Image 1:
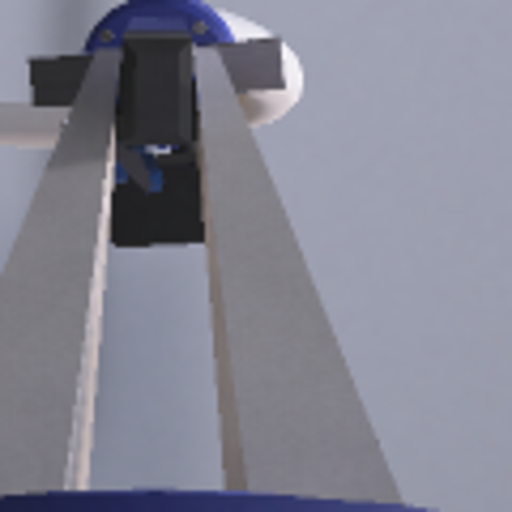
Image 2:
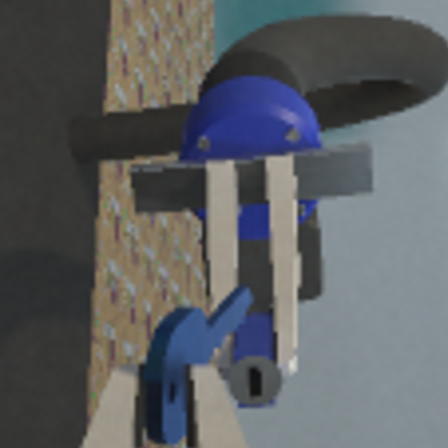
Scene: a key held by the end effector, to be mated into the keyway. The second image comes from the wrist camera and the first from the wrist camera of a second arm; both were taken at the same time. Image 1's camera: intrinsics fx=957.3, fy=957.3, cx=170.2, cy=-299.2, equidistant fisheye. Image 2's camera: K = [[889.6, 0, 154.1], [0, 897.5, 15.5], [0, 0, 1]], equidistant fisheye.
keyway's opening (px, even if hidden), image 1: [157, 57]
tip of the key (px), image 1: [156, 177]
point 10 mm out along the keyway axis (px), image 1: [157, 52]
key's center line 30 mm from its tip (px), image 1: [120, 143]
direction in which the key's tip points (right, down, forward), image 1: [0.28, -0.22, -0.93]
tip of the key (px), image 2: [245, 298]
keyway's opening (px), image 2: [254, 381]
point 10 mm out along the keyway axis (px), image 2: [254, 396]
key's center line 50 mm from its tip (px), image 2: [166, 388]
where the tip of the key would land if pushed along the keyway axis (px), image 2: [246, 286]
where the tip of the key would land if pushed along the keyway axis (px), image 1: [156, 189]

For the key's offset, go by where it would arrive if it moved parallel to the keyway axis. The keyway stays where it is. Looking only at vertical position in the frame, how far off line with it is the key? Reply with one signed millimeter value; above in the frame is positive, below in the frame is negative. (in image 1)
-24.8 mm

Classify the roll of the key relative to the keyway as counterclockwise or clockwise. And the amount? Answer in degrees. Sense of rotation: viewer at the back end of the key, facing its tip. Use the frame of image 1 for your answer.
clockwise, 6°

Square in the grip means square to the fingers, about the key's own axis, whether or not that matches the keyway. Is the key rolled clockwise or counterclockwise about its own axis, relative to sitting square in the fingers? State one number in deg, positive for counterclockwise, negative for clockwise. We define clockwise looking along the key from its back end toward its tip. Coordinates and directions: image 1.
1

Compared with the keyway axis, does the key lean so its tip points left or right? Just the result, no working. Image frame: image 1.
right

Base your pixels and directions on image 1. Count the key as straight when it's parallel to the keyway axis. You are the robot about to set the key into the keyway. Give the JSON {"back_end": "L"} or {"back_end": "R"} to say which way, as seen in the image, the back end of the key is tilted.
{"back_end": "L"}

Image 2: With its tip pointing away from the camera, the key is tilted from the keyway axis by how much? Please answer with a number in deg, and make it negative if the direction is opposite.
-5

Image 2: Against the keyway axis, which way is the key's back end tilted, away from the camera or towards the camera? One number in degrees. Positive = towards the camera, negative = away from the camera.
-5

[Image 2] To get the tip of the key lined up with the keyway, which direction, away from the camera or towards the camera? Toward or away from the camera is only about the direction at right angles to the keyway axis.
away

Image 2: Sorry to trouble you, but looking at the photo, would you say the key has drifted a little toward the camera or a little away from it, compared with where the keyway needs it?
toward
